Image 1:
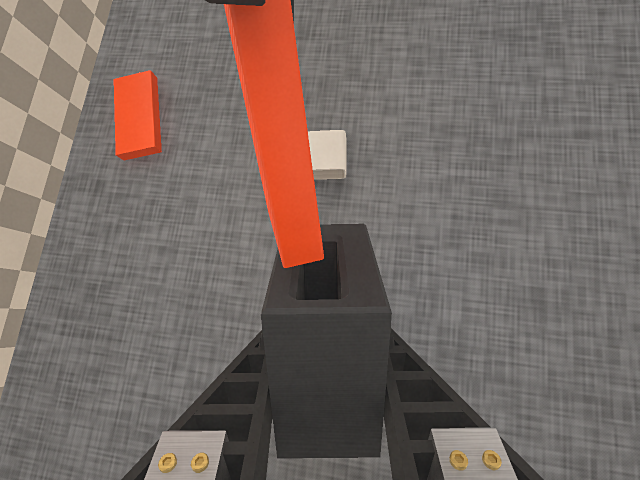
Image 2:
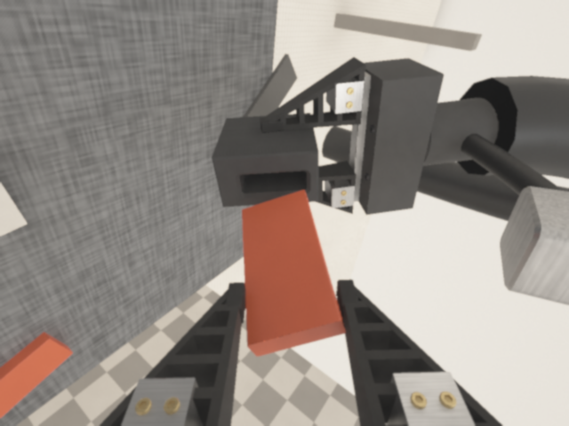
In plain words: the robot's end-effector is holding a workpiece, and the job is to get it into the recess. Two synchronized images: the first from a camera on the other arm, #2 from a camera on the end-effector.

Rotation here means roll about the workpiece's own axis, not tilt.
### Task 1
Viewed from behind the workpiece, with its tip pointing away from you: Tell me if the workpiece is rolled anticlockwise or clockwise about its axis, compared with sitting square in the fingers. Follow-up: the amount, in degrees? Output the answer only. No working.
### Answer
Anticlockwise, 15°
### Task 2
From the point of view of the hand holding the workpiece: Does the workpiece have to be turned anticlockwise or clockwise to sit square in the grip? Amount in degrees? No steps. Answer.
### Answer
Clockwise, 15°
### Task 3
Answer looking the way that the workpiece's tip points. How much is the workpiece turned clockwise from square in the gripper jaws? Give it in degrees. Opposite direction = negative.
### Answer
-15
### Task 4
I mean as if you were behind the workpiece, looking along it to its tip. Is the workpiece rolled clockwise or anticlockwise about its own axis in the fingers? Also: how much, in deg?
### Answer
Anticlockwise, 15°
